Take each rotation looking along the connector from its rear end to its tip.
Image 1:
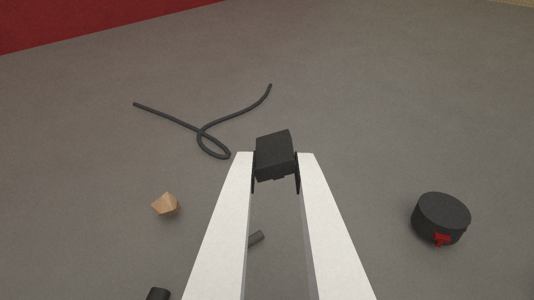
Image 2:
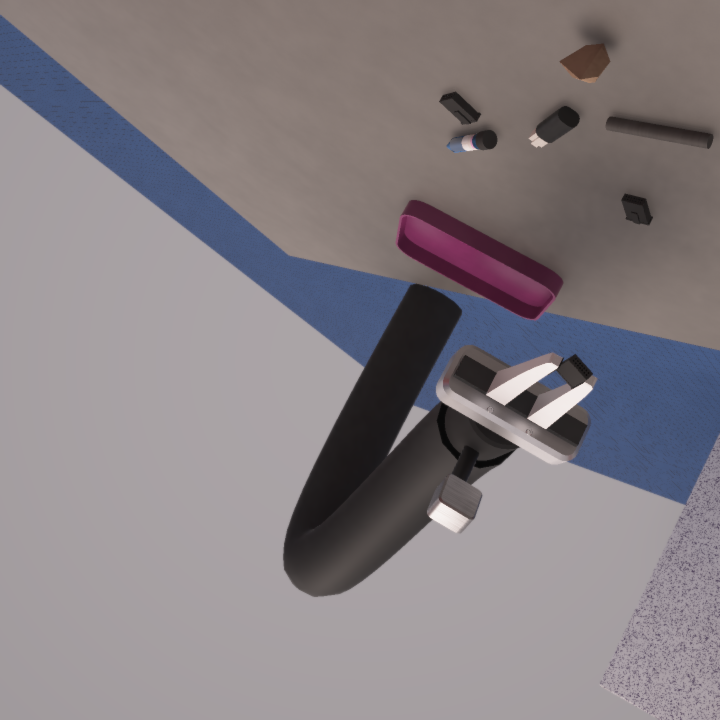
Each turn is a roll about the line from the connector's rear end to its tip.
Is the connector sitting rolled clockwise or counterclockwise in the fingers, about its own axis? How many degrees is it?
20° counterclockwise
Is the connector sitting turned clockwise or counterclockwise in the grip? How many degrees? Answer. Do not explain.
20° counterclockwise
